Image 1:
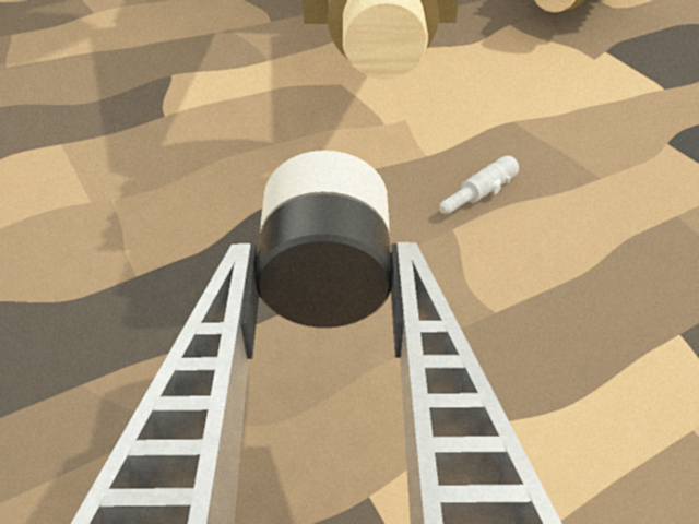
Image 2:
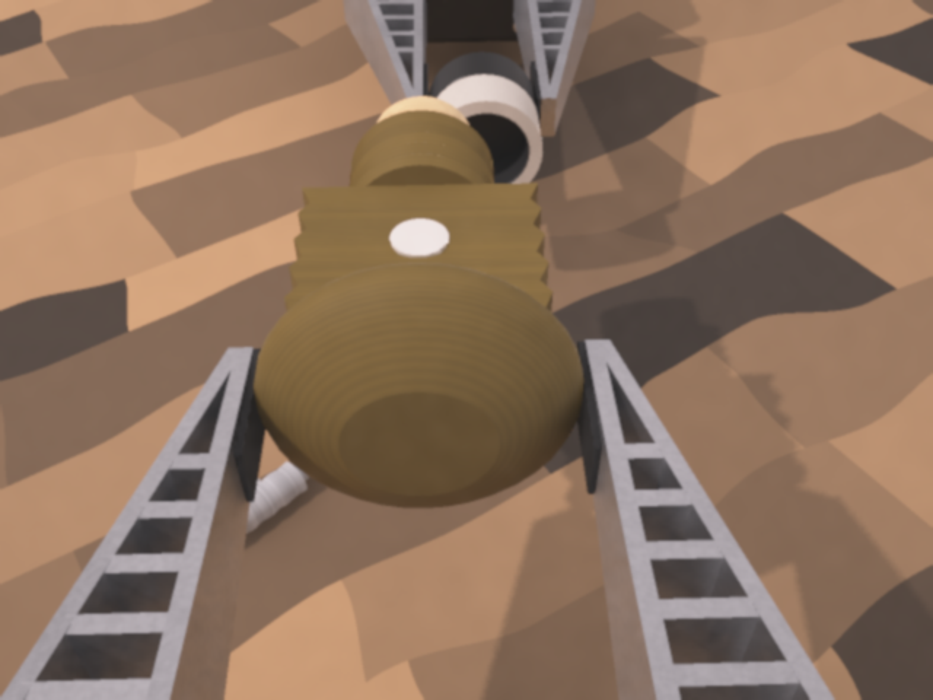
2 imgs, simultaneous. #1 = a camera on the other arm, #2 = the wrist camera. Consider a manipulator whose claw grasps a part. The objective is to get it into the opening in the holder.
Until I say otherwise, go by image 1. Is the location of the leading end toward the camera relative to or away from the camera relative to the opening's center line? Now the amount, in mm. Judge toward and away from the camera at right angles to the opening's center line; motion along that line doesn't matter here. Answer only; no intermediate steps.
Toward, 20.2 mm
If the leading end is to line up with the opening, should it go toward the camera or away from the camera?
Away
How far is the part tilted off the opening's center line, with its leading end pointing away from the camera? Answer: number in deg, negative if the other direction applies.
-3
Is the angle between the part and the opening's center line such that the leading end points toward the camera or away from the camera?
Toward
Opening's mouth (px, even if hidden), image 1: [325, 200]
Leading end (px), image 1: [385, 42]
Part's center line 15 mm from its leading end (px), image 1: [382, 13]
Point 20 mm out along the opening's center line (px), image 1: [327, 143]
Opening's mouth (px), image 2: [485, 153]
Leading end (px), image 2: [422, 138]
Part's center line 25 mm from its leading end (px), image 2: [422, 218]
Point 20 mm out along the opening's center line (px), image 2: [489, 202]
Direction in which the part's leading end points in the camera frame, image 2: [-0.03, -0.70, 0.71]
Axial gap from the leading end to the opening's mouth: 28.8 mm
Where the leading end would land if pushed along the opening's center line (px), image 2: [423, 69]
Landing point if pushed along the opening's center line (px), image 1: [391, 118]
